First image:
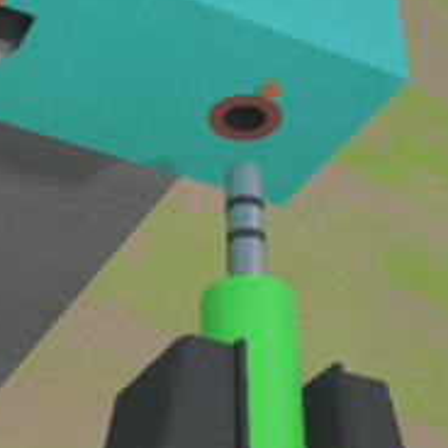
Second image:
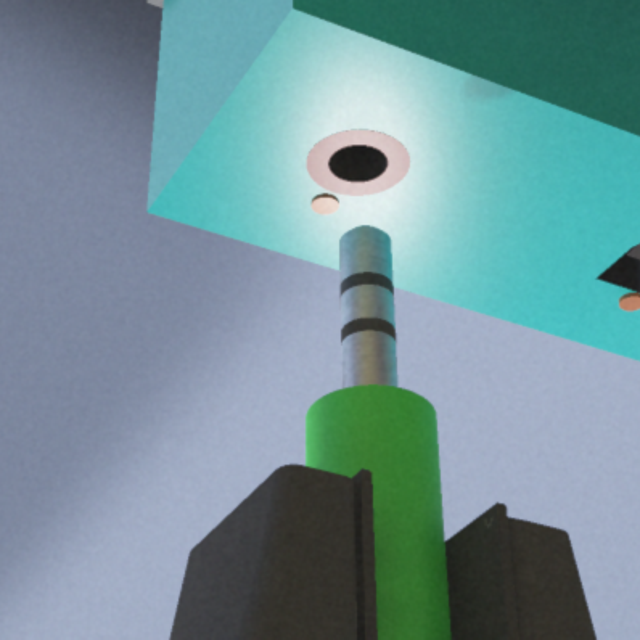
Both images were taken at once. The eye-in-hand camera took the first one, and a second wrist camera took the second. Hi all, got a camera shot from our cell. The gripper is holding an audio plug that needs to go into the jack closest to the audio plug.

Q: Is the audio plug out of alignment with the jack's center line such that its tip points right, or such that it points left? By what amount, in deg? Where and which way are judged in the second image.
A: 0.0 deg
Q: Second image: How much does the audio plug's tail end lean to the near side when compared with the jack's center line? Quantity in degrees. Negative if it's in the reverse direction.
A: 0.1
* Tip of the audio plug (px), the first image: (243,169)
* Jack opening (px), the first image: (244,118)
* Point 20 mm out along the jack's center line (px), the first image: (251,297)
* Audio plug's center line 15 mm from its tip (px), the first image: (248,309)
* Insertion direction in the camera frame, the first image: [0.00, -0.78, 0.62]
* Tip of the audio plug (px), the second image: (365,236)
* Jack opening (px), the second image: (358,163)
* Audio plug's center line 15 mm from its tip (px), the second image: (371,433)
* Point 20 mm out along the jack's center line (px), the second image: (365,414)
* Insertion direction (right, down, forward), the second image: [0.00, -0.78, 0.62]
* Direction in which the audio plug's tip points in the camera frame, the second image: [0.00, -0.78, 0.63]
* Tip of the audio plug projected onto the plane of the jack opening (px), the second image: (362,163)
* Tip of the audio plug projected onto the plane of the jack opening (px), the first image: (241,117)
